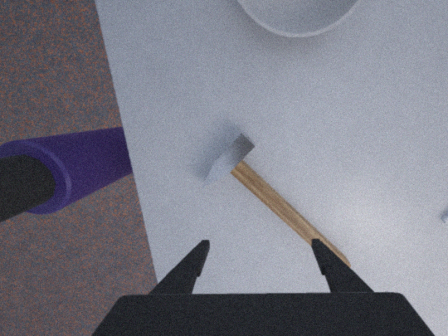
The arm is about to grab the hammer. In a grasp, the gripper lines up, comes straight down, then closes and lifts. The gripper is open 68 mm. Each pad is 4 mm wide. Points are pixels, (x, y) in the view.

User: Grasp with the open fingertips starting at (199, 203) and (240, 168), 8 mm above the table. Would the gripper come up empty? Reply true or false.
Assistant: true
